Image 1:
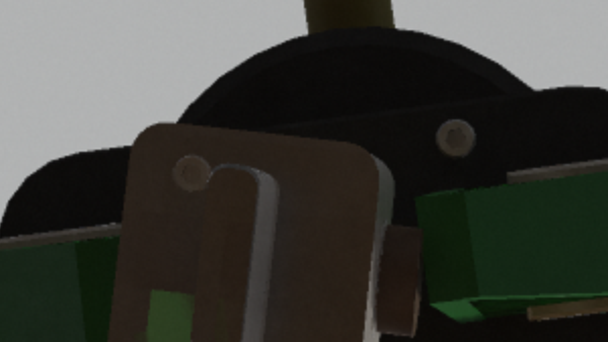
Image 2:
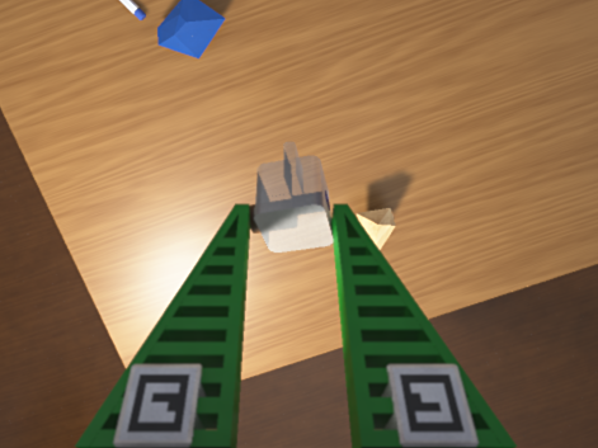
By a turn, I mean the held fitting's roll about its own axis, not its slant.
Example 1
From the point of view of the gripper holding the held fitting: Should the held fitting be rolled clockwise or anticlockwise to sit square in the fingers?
Clockwise

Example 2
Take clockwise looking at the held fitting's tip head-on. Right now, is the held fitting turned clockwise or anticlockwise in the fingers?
Clockwise

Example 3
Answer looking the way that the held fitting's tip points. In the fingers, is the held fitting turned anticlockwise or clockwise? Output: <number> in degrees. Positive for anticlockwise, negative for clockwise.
+14
